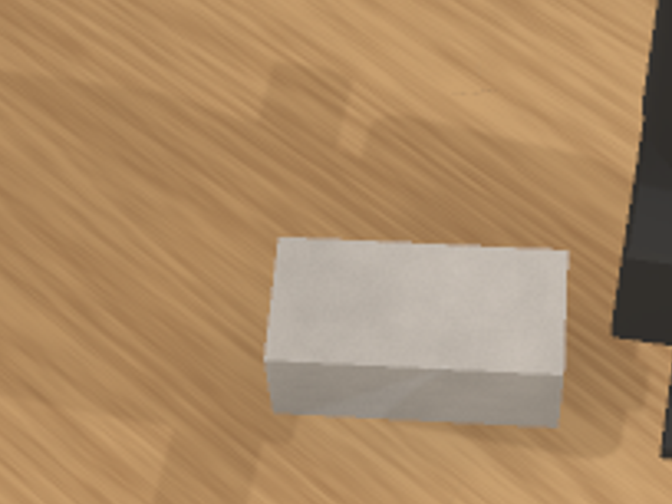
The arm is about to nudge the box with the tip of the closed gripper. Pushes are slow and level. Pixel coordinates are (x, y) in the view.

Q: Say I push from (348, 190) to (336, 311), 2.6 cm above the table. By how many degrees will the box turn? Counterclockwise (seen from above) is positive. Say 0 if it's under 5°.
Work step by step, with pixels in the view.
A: In the view, it goes mostly down.
The center of mass is at (418, 332). Projected to the push's height, it's at (418, 314).
The push's line passes left of the center of mass.
Pushing down, left of the center of mass, turns it counterclockwise.
Answer: 29
